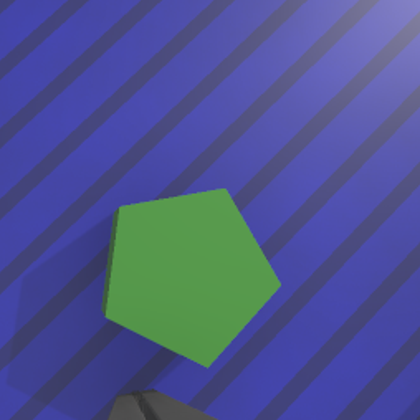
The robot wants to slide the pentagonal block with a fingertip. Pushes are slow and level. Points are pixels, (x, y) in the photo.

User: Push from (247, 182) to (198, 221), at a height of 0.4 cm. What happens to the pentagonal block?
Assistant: It slides, and turns counterclockwise by about 10° (seen from above).
